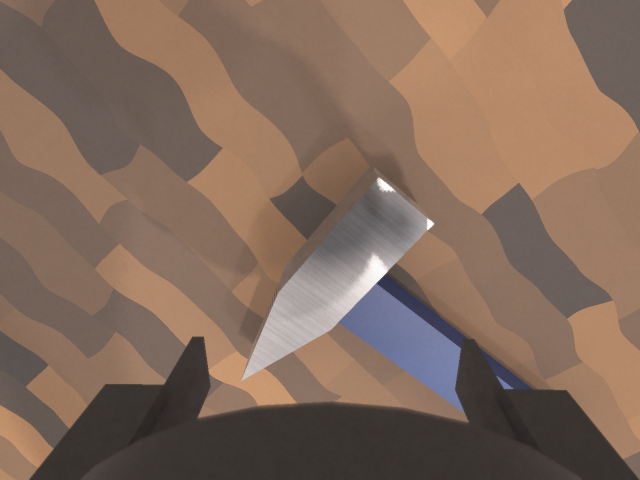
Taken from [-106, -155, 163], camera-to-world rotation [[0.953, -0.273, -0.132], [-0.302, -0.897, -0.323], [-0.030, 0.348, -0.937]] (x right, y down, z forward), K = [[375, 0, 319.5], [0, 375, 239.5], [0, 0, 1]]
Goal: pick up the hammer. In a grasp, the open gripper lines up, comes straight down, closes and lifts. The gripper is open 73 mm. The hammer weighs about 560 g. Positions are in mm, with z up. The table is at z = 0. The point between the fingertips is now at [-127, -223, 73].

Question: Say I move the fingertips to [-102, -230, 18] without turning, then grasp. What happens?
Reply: A finger hits the hammer on the way in.

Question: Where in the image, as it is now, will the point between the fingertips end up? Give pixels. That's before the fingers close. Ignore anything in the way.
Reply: [390, 276]

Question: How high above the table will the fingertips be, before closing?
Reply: 18 mm
